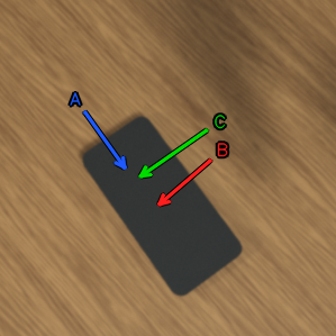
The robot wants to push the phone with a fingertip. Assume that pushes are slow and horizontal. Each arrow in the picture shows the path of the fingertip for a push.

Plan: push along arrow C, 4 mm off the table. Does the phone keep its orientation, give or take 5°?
No

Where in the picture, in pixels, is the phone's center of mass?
(160, 203)

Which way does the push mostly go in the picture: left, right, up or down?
left
